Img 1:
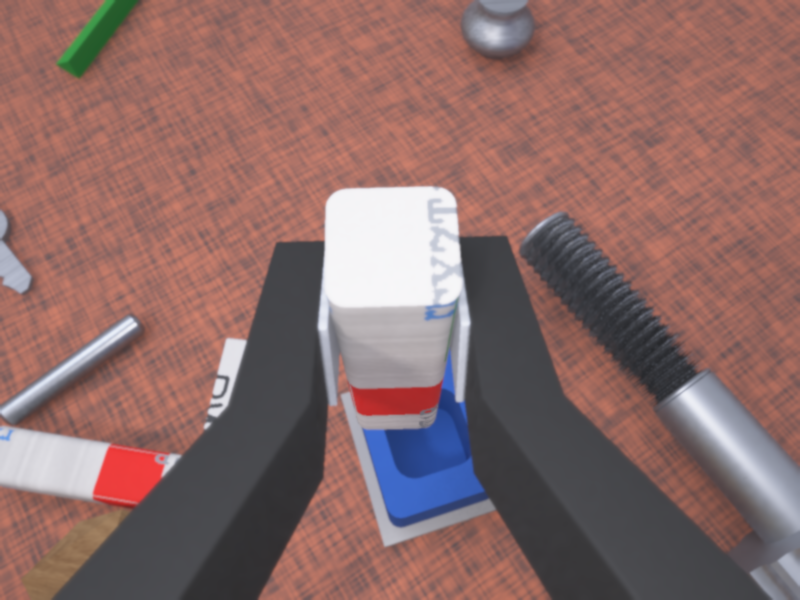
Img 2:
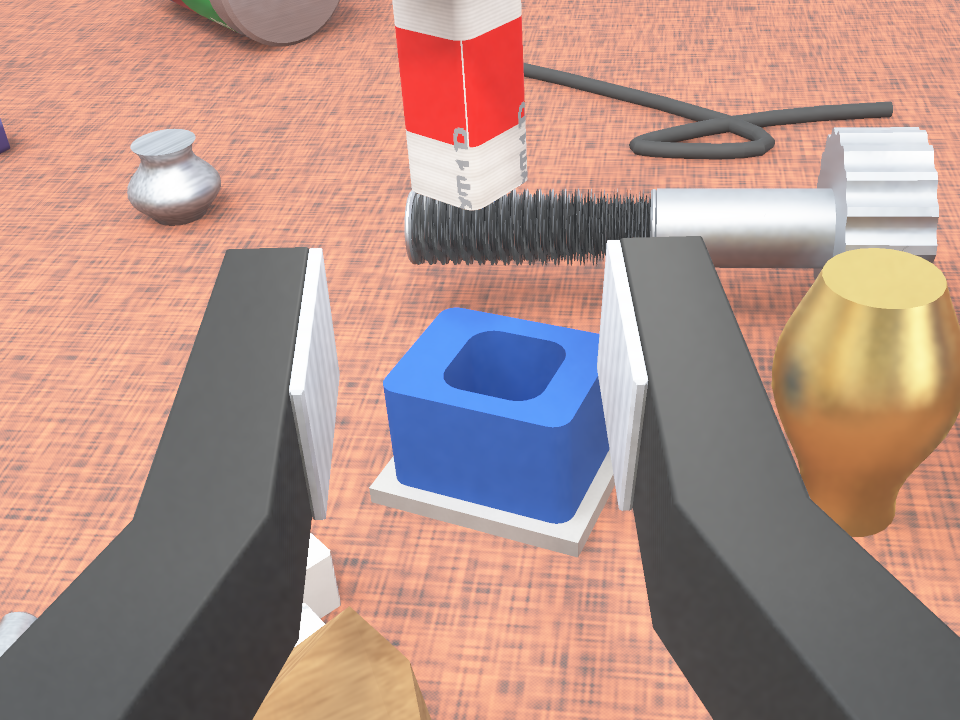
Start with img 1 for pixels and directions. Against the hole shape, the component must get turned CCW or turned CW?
CCW
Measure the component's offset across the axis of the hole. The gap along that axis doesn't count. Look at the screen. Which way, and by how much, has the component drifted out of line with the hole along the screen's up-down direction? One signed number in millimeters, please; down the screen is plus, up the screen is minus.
+1.8 mm
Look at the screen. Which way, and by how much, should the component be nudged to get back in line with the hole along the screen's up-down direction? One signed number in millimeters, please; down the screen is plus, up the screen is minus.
-1.8 mm
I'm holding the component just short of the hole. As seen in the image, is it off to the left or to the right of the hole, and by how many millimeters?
To the left, 8.0 mm
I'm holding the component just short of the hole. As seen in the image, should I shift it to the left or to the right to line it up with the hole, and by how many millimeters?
To the right, 8.0 mm
